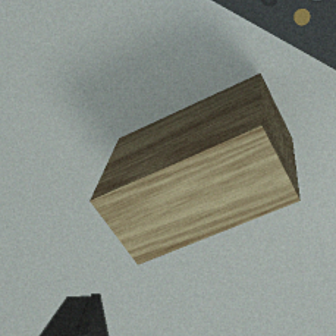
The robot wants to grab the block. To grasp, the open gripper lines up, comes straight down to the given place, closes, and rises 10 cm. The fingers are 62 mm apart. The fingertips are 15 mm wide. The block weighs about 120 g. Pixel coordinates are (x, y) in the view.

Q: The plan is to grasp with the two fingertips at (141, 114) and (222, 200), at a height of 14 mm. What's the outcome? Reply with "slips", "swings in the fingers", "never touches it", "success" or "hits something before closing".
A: success
